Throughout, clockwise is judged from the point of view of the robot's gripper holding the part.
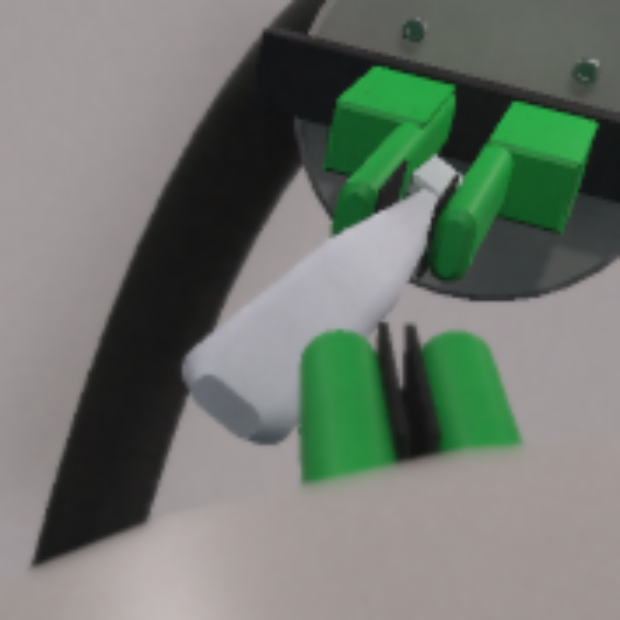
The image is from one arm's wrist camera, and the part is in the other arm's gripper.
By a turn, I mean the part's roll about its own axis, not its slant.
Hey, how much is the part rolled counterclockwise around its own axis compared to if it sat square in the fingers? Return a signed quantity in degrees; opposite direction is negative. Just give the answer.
23
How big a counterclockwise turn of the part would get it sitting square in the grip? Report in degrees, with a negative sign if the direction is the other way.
-23
